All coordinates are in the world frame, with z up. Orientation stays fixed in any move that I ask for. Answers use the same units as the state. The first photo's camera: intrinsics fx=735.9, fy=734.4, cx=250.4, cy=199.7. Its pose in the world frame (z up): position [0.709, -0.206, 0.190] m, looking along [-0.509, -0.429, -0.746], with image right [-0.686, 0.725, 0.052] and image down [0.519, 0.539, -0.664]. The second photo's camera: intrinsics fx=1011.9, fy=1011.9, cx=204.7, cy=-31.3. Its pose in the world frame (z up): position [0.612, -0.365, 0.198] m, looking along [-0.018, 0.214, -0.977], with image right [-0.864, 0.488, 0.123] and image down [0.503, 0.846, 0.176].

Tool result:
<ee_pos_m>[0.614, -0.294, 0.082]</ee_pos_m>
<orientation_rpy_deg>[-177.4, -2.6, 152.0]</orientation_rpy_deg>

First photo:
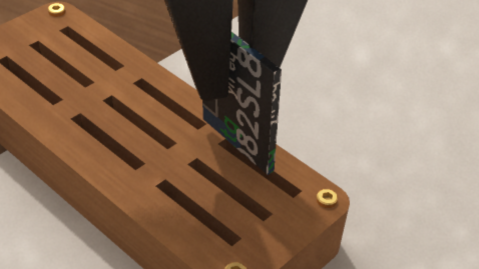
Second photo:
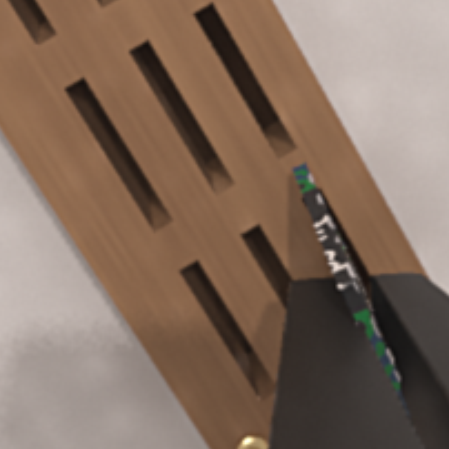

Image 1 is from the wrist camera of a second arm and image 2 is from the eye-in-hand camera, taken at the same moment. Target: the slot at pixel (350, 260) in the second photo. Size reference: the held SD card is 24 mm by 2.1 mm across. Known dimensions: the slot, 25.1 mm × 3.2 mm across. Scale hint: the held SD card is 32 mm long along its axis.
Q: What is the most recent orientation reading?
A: [-177.4, -2.6, 152.0]
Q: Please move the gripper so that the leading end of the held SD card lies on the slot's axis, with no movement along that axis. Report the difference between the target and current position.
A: [0.000, 0.007, 0.000]
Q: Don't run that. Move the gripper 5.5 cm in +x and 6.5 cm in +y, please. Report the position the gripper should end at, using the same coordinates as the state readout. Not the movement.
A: [0.669, -0.229, 0.082]
